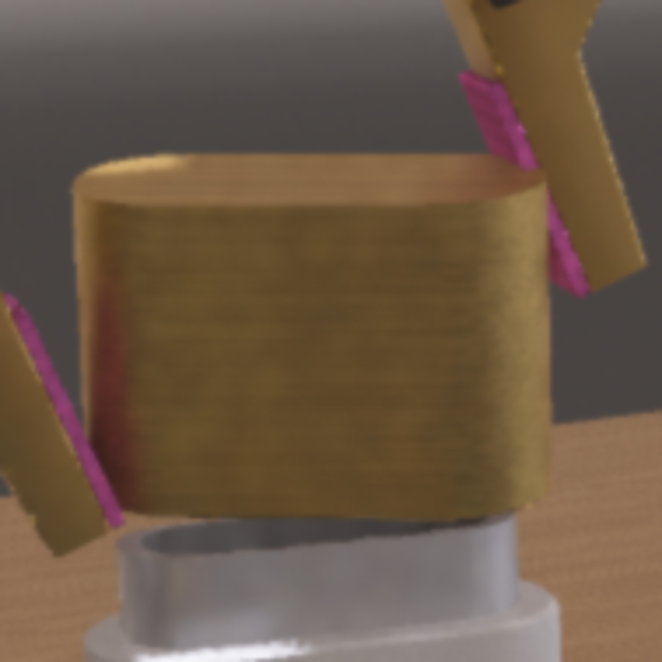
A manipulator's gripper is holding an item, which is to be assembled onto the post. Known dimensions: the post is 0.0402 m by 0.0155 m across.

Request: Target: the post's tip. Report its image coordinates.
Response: (316, 527)

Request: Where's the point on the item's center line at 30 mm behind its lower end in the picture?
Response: (309, 194)

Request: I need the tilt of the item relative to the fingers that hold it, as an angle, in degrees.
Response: 21°

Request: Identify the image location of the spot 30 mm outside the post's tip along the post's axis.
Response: (300, 229)

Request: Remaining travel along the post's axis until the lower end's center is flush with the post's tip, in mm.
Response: 3 mm

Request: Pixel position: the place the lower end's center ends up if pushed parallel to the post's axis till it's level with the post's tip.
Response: (320, 517)

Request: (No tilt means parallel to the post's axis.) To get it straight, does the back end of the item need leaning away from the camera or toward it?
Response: Away from the camera

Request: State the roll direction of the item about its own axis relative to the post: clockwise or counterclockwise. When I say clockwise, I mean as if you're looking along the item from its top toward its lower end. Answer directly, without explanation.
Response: clockwise

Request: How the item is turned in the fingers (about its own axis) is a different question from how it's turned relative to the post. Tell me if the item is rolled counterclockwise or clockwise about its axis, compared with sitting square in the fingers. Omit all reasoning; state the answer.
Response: clockwise

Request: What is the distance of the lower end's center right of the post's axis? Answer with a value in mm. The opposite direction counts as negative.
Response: 0

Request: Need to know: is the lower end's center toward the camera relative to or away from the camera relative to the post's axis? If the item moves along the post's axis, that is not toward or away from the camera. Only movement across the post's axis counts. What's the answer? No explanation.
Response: away

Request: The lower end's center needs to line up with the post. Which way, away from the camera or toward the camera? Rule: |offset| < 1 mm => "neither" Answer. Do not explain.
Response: toward

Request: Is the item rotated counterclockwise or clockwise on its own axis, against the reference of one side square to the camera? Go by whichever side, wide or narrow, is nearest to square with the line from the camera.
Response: clockwise
